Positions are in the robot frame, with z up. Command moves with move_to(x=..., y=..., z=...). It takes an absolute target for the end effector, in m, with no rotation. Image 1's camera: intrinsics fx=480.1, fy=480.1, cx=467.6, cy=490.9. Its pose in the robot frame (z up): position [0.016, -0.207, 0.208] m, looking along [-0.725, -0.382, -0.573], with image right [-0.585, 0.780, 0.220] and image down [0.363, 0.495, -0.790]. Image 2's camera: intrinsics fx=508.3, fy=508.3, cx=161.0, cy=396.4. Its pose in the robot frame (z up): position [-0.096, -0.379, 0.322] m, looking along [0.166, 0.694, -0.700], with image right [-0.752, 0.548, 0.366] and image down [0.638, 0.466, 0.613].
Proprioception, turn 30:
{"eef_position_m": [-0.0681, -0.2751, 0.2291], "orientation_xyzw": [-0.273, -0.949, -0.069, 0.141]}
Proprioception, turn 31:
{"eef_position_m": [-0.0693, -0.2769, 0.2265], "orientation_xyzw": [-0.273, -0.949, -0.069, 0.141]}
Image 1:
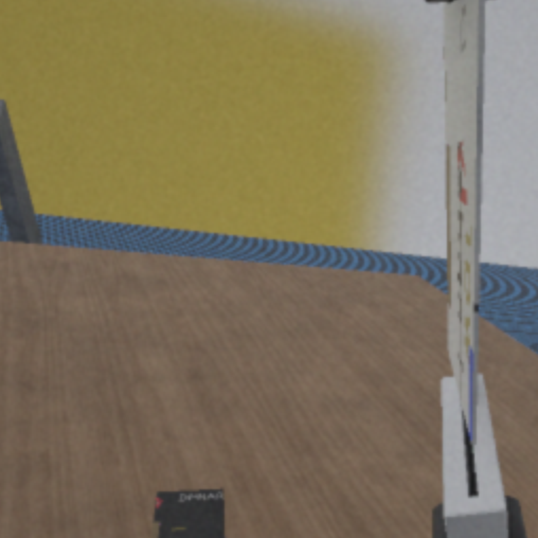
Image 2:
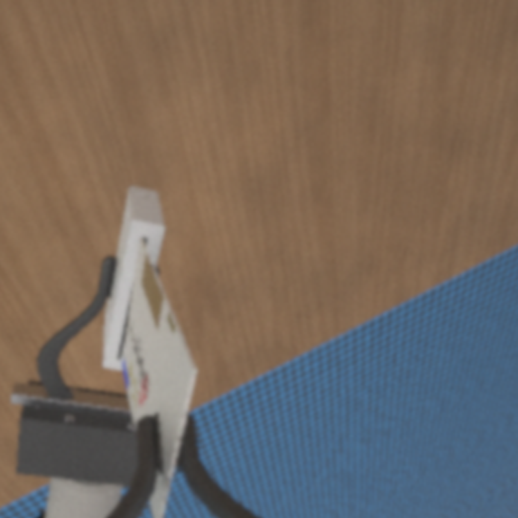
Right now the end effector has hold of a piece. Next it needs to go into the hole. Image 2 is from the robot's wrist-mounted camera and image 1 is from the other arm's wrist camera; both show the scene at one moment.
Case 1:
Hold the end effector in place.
move_to(x=-0.0693, y=-0.2769, z=0.2265)

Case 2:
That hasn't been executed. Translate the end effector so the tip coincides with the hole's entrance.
move_to(x=-0.0692, y=-0.2722, z=0.2182)

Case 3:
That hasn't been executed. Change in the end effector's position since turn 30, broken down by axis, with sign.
[-0.0012, -0.0018, -0.0026]

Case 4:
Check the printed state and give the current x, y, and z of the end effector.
[-0.0693, -0.2769, 0.2265]
